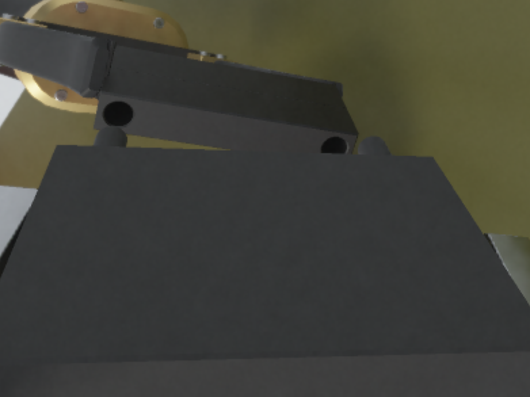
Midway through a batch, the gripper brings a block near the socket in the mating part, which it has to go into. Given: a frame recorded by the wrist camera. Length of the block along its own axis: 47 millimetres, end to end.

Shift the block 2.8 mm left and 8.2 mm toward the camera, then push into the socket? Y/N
No. That move goes the wrong way. Roll the block 8 degrees clockwise, as seen from its back end. Move the block 2.8 mm left and 8.2 mm away from the camera. Then slide it straight in.
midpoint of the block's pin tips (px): (246, 142)
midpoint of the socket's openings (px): (230, 132)
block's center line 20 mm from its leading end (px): (256, 218)
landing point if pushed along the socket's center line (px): (240, 97)
